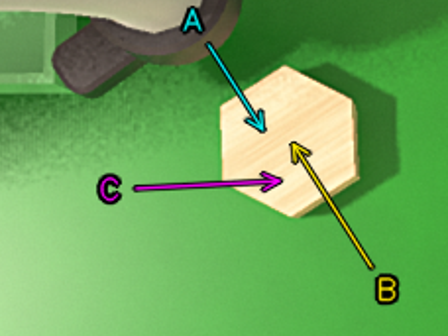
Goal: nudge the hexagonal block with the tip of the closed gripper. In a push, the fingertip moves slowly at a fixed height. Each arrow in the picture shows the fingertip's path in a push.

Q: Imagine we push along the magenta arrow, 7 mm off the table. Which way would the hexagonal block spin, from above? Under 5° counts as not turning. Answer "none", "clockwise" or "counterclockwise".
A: counterclockwise
